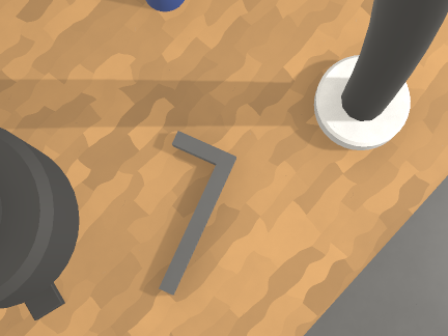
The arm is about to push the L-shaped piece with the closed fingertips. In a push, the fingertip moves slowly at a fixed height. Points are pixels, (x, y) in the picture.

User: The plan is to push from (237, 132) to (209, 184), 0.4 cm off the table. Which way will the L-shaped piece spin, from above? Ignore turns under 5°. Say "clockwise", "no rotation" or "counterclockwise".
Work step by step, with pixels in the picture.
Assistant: In the picture, it goes mostly down.
The center of mass is at (198, 203).
The push's line passes through the center of mass.
Pushing down, through the center of mass, slides it with almost no turn.
Answer: no rotation
